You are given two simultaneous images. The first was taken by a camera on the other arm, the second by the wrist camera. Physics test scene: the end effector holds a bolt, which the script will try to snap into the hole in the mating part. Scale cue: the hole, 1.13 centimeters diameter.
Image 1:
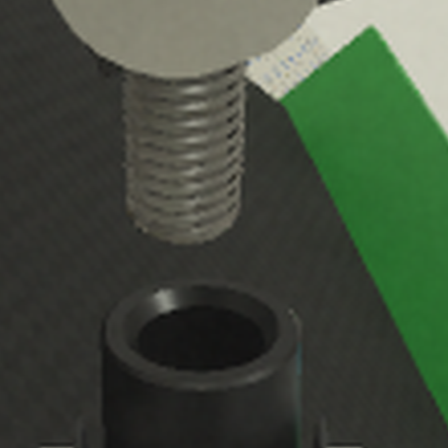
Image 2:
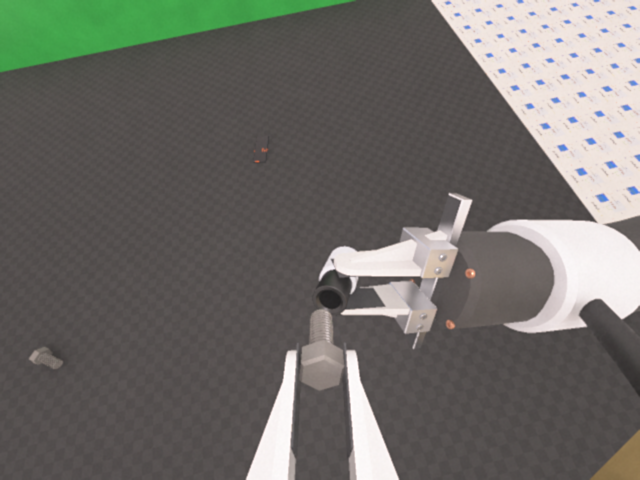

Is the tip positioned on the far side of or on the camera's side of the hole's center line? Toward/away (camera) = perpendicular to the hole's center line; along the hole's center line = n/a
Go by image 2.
far side
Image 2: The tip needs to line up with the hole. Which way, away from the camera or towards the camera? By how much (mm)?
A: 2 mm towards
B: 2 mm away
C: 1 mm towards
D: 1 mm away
A
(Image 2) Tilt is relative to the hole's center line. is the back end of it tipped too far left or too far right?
right
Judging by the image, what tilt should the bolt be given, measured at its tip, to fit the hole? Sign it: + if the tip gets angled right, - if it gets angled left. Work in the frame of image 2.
15°
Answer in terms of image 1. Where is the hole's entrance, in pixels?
(200,325)
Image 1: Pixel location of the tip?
(183,207)
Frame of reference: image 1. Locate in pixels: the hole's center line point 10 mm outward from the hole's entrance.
(200,222)
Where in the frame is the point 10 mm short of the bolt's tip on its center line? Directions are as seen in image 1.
(184,114)
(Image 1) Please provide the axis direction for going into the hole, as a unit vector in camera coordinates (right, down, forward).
[0.00, 0.97, 0.25]
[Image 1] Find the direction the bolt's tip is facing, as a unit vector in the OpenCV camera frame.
[-0.02, 0.86, 0.51]
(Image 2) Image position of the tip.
(321,317)
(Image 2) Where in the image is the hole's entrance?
(329,301)
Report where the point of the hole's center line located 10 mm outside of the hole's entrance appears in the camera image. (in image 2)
(324,314)
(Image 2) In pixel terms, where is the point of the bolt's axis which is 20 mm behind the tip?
(321,351)
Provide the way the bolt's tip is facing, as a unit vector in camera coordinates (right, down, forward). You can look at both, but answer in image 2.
[0.00, -0.40, 0.92]
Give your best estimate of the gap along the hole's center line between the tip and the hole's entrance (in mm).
11
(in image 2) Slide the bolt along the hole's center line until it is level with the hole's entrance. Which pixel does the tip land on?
(327,303)
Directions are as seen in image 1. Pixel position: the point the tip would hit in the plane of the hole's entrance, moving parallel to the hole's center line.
(183,320)
